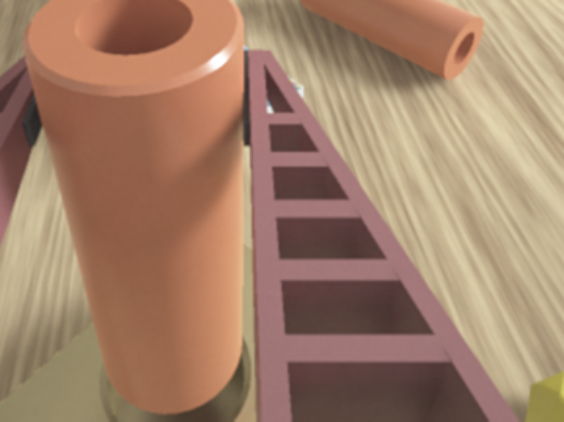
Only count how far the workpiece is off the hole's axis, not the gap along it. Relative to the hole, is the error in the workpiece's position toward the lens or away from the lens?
Away from the lens
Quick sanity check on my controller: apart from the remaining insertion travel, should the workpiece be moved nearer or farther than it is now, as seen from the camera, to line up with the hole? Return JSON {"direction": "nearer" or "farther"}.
{"direction": "nearer"}
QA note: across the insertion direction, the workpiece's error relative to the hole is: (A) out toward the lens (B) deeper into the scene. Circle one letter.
B
